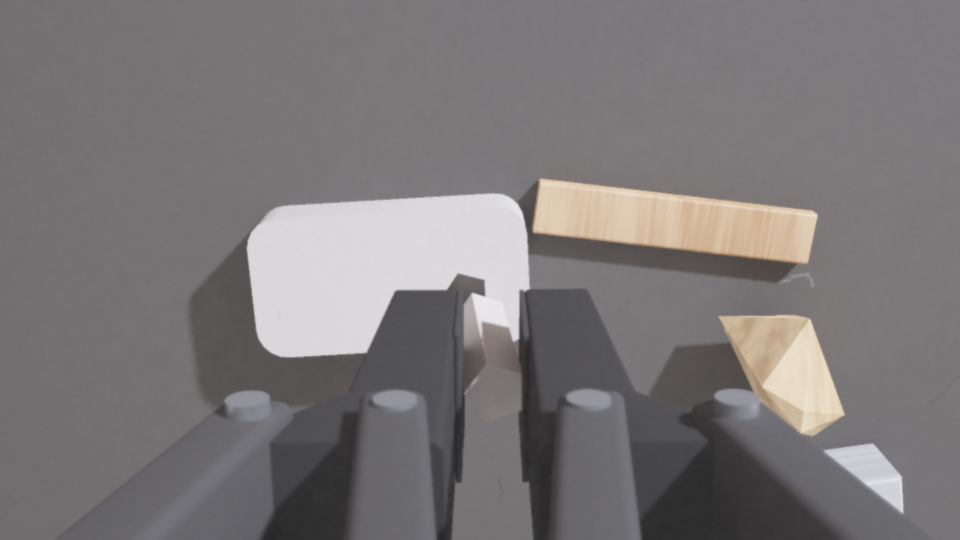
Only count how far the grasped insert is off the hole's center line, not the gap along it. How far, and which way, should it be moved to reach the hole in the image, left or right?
2.4 mm left
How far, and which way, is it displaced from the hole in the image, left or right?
2.4 mm right
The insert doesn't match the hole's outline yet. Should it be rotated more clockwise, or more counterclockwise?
It should be rotated more counterclockwise.
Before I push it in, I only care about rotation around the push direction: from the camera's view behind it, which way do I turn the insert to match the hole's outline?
Counterclockwise
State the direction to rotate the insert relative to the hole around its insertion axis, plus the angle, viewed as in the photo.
counterclockwise, 3°
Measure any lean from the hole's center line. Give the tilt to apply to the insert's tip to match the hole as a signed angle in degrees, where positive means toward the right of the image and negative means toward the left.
+3°
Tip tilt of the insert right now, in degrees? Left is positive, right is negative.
+3°
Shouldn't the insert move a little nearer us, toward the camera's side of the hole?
No
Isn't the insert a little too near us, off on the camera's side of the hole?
Yes
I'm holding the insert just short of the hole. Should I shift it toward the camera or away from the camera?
I should shift it away from the camera.
